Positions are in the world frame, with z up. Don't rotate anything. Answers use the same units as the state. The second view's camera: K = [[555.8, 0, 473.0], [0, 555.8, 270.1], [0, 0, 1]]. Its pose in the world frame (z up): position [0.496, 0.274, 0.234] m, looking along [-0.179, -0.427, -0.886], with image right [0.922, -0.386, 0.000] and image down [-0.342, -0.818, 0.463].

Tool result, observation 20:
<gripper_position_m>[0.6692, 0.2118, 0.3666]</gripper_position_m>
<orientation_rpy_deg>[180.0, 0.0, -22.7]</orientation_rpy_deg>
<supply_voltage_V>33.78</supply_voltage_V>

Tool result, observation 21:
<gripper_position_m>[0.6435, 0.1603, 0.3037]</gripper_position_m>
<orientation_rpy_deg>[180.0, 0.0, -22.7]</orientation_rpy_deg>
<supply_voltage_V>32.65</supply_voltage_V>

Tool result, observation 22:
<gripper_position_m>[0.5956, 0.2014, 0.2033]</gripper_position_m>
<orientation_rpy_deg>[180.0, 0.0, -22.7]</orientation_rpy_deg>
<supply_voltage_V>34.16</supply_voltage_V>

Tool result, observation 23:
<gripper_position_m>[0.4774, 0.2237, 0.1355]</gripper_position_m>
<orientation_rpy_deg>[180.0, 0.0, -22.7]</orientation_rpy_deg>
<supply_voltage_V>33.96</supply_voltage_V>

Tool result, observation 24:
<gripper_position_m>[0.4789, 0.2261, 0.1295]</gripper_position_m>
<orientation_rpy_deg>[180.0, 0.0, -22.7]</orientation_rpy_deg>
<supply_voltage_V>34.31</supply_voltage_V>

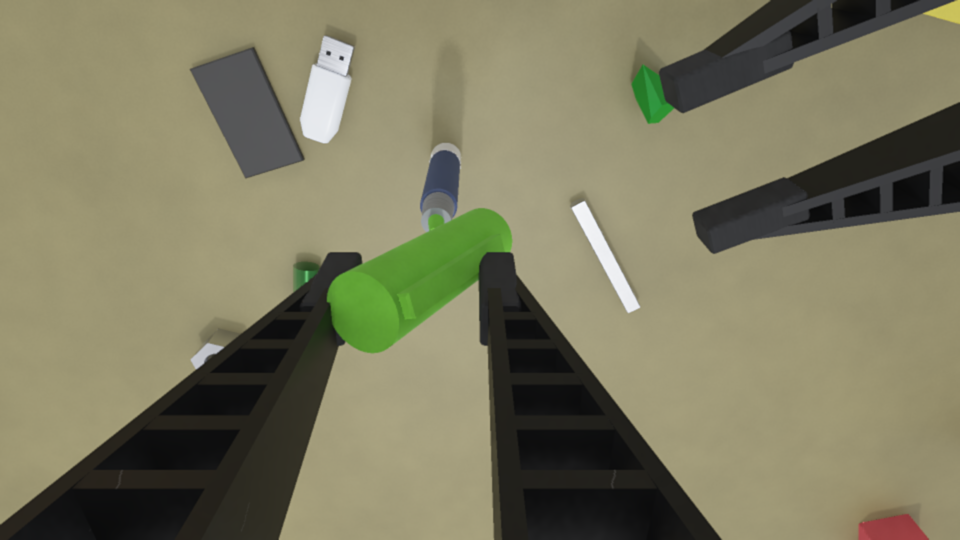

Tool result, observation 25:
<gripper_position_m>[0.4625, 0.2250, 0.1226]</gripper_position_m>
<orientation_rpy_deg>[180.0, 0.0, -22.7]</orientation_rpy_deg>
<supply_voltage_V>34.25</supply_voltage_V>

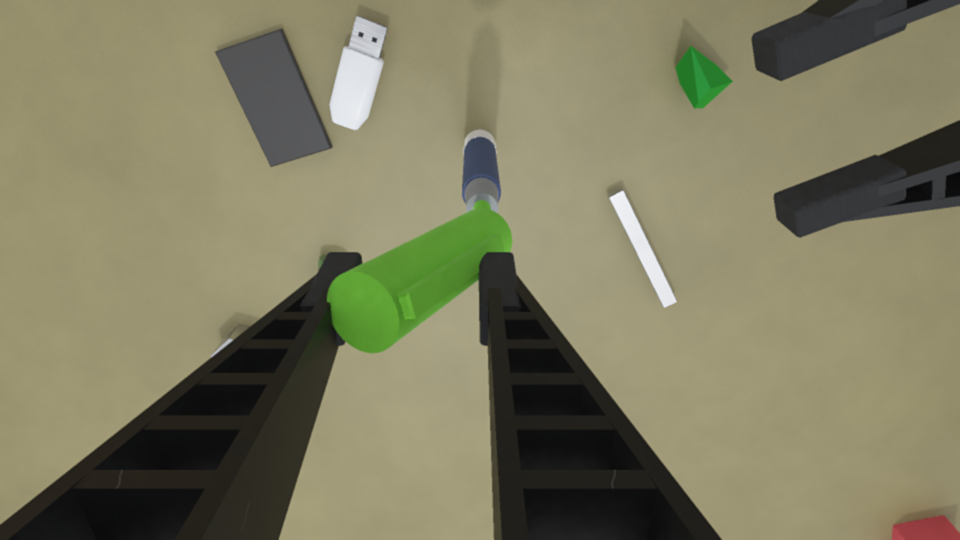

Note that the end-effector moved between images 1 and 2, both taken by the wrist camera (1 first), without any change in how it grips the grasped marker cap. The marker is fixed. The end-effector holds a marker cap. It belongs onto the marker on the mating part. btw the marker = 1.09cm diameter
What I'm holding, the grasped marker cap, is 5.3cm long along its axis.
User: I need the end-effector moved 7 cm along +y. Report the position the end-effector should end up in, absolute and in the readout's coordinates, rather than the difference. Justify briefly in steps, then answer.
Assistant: Now at [0.4625, 0.2250, 0.1226]
Move by [0.0000, 0.0700, 0.0000]
x: 0.4625 + 0.0000 = 0.4625
y: 0.2250 + 0.0700 = 0.2950
z: 0.1226 + 0.0000 = 0.1226
Answer: [0.4625, 0.2950, 0.1226]
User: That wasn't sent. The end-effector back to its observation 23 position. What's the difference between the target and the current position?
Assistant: [0.0149, -0.0013, 0.0129]
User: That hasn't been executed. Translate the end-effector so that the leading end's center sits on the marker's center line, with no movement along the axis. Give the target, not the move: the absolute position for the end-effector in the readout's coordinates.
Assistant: [0.4612, 0.2228, 0.1226]
